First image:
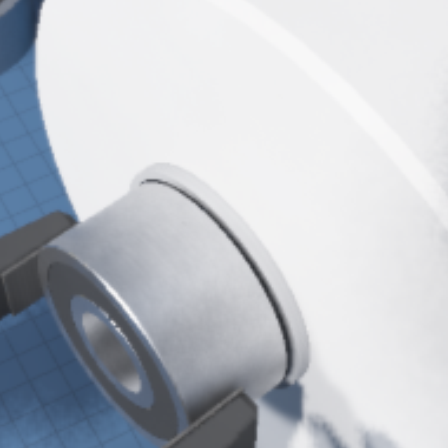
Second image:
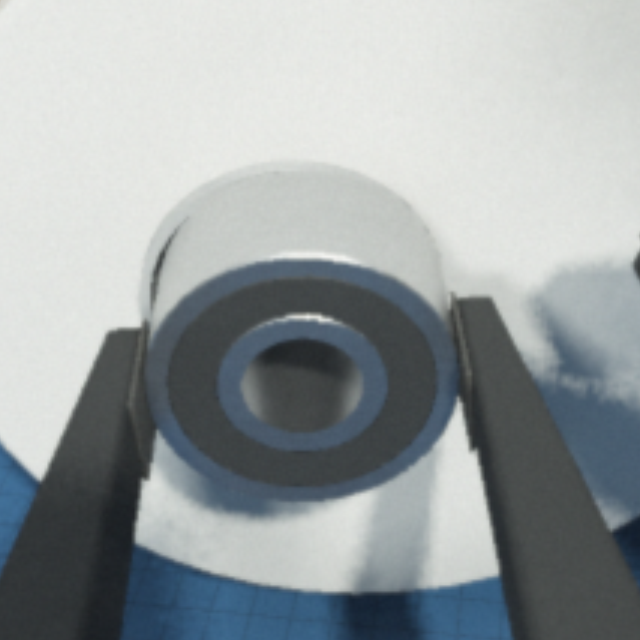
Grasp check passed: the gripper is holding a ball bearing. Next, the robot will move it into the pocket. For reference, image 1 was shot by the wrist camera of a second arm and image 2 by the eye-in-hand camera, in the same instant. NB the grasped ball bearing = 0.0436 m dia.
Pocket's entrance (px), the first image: [209, 282]
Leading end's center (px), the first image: [205, 287]
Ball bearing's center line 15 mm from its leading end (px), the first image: [140, 332]
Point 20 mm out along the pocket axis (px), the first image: [124, 344]
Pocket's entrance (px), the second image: [292, 300]
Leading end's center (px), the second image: [302, 292]
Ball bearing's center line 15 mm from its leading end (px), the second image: [302, 356]
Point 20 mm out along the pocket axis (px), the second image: [292, 389]
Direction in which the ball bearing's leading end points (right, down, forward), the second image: [-0.02, -0.44, 0.90]
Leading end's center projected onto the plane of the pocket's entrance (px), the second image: [302, 282]
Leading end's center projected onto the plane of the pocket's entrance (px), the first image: [216, 279]
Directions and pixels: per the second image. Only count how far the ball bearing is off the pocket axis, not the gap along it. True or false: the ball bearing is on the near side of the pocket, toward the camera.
True
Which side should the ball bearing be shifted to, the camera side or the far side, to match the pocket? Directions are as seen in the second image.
The far side, 3.5 mm.
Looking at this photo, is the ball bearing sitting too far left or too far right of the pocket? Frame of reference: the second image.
It's sitting too far right.
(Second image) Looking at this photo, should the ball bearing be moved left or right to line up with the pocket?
It should be moved left.
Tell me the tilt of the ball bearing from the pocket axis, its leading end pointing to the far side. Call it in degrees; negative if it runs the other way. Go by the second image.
+1.5
